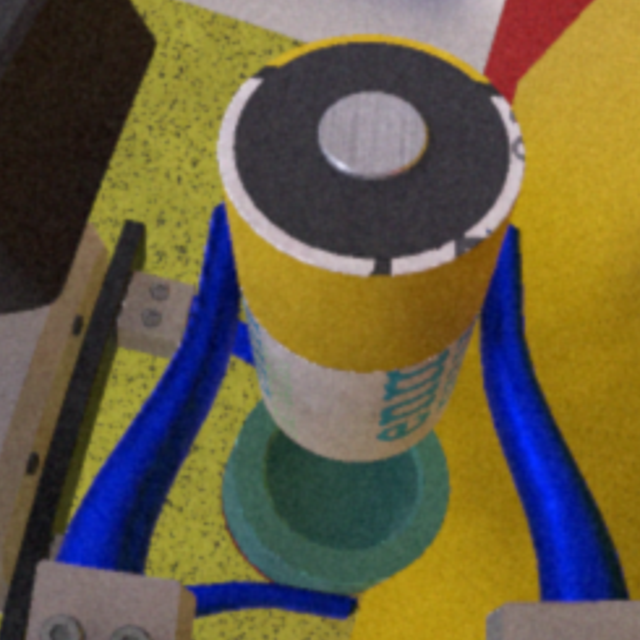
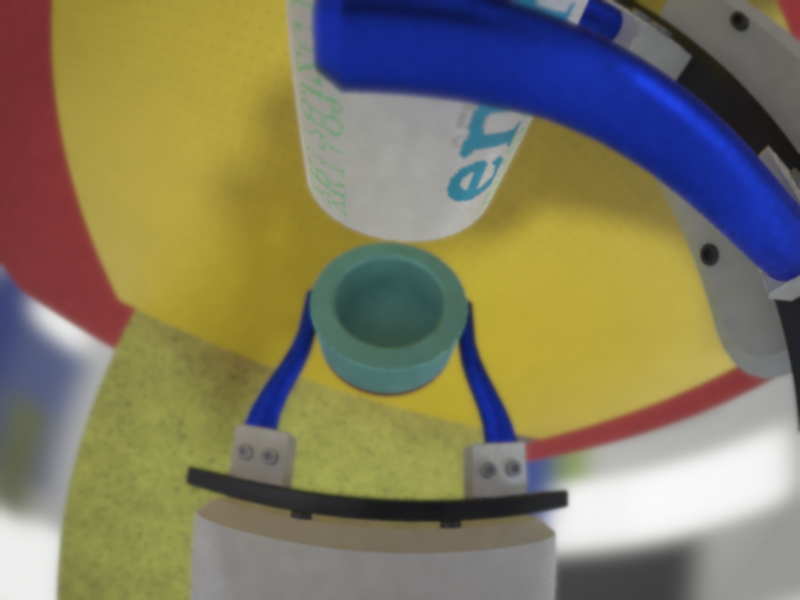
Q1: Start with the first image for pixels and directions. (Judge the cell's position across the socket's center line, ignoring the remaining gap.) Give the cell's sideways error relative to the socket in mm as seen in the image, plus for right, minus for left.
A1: -11.8 mm
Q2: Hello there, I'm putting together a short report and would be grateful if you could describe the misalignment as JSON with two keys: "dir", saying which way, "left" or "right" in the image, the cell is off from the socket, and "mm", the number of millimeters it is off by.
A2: {"dir": "left", "mm": 11.8}
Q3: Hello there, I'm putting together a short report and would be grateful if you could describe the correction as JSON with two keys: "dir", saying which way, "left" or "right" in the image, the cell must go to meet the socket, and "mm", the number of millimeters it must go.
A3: {"dir": "right", "mm": 11.8}
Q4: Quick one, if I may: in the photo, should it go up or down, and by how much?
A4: Down, 0.8 mm
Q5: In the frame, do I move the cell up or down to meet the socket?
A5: down
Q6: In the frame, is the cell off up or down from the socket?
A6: up
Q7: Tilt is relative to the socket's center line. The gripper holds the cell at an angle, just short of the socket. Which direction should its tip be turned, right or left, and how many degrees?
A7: Left, 13.6 degrees
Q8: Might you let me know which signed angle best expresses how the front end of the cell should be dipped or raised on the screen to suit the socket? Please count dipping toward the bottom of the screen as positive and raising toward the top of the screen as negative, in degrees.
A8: +1.8°
